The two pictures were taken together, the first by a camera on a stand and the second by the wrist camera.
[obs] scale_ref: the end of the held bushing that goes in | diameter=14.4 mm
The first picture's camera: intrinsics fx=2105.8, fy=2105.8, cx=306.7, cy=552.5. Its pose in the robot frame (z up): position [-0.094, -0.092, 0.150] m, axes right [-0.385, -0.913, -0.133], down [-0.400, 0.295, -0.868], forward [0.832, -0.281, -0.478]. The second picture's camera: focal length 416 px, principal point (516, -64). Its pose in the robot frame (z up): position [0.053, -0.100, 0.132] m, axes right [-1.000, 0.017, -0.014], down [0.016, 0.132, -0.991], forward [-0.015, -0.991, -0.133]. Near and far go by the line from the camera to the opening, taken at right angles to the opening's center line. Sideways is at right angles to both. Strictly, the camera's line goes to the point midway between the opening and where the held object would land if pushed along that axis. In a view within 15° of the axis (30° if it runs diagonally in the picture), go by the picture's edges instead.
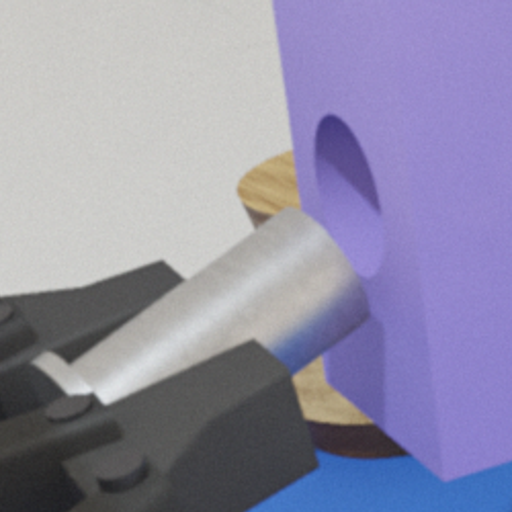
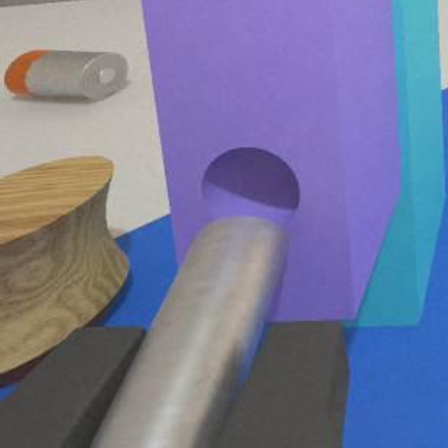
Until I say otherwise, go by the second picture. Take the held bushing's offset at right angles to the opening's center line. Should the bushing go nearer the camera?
Yes
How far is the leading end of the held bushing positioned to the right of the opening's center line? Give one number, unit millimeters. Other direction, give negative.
4.3
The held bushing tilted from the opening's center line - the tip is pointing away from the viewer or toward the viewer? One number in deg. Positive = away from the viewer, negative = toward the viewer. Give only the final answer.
-10
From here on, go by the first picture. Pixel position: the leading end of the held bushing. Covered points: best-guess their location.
(325, 265)
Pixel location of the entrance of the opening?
(347, 196)
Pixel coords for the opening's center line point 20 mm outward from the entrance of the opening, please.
(166, 245)
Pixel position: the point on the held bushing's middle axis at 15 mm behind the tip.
(212, 348)
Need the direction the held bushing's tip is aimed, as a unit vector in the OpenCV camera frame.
[0.77, -0.60, 0.22]
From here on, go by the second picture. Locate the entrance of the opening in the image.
(250, 191)
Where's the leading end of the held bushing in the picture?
(243, 242)
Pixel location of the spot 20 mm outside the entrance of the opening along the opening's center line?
(154, 307)
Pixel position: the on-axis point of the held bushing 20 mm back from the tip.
(173, 414)
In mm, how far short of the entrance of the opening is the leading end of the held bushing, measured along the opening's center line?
3.6 mm
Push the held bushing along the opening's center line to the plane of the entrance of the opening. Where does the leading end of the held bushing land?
(256, 225)
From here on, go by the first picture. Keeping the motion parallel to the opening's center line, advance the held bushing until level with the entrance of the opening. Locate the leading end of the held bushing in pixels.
(356, 256)
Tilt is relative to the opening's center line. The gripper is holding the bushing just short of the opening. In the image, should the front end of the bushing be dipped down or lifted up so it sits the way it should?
down
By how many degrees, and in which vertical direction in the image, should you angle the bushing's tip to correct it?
20° down
